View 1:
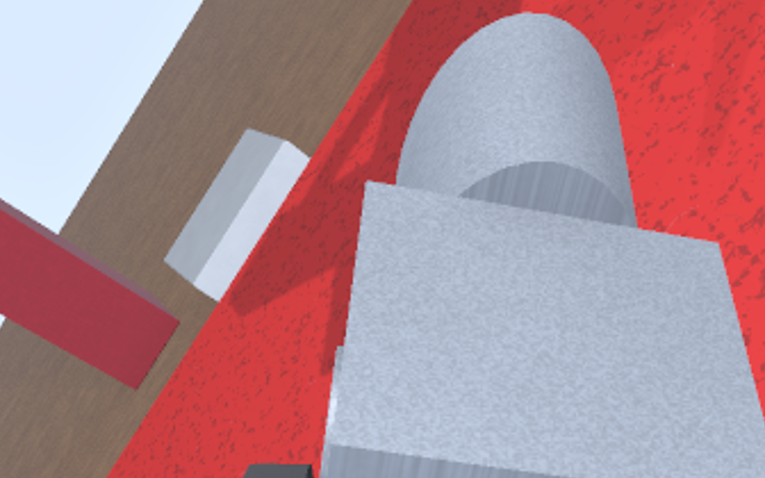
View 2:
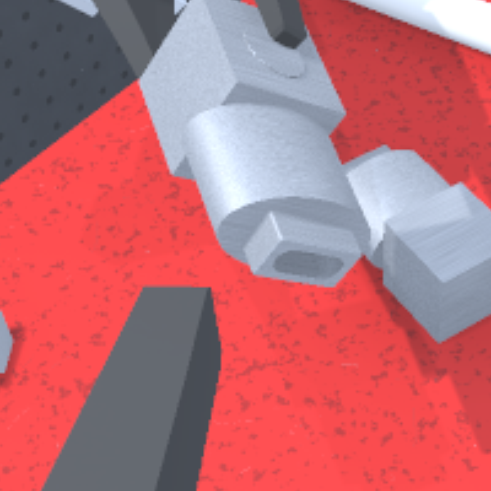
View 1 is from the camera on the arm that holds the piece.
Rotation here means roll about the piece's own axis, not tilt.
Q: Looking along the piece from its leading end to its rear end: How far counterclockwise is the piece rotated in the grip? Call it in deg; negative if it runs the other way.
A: 11
